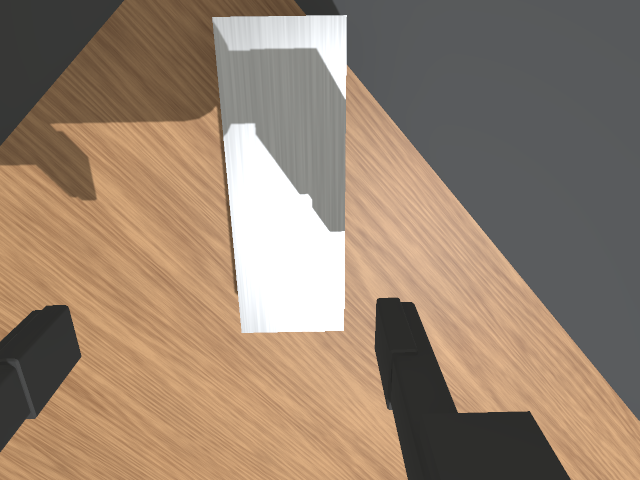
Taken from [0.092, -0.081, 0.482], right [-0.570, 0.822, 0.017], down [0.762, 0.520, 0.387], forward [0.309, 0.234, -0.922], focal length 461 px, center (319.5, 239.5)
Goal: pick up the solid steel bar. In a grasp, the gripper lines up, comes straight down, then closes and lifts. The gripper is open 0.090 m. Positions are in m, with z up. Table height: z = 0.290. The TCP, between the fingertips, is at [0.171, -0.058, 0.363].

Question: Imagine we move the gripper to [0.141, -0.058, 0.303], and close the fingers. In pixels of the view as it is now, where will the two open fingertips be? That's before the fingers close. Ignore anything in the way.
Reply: [177, 192] and [400, 187]

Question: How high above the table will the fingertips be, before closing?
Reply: 0.013 m

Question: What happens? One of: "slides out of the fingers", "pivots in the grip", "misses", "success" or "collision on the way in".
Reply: success
